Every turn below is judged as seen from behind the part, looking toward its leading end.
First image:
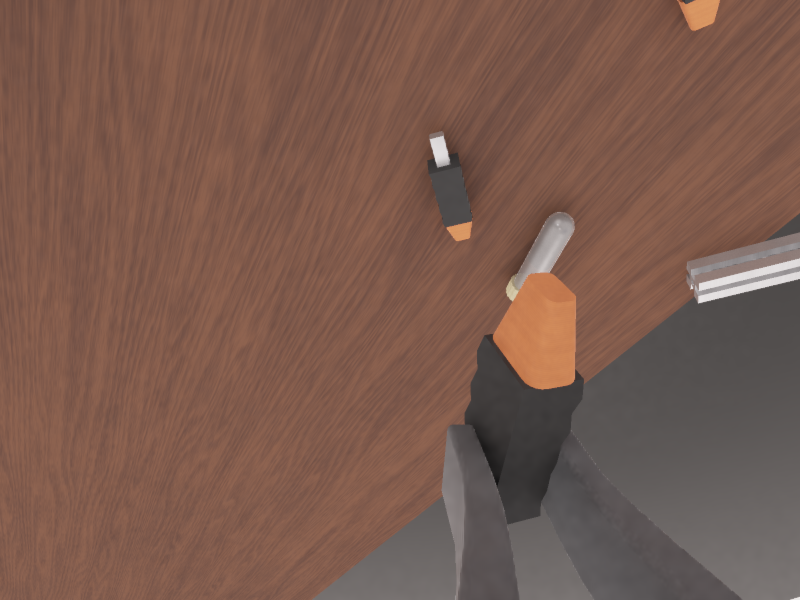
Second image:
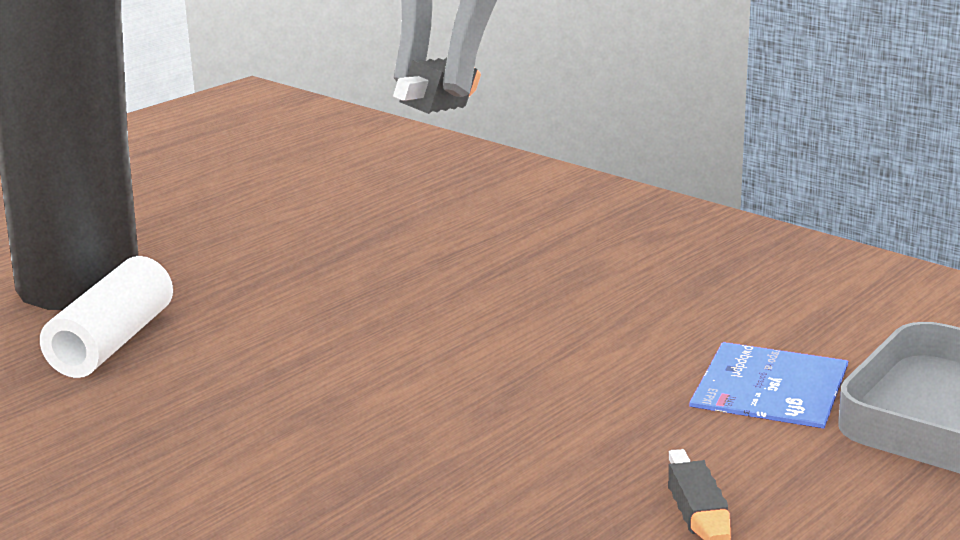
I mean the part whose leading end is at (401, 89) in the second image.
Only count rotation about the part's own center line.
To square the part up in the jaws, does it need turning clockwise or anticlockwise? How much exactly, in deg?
clockwise, 15°
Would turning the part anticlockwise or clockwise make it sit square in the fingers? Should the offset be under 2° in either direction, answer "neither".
clockwise
